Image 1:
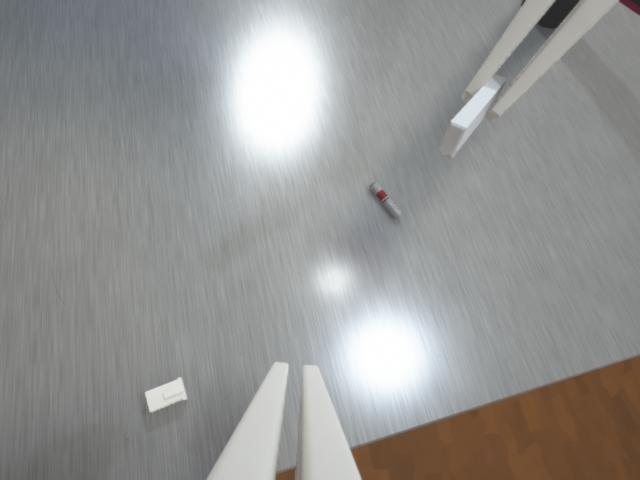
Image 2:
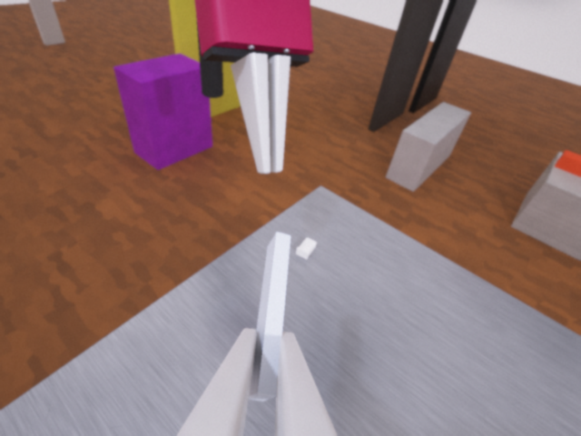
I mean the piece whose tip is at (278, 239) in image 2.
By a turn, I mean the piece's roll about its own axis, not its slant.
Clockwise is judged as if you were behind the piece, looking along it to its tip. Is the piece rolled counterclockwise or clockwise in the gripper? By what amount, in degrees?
clockwise, 15°

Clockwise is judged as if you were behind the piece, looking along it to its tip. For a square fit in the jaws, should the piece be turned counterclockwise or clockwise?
counterclockwise

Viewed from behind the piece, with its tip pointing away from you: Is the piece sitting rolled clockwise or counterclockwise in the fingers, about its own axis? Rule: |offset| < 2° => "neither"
clockwise

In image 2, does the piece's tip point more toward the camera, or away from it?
away
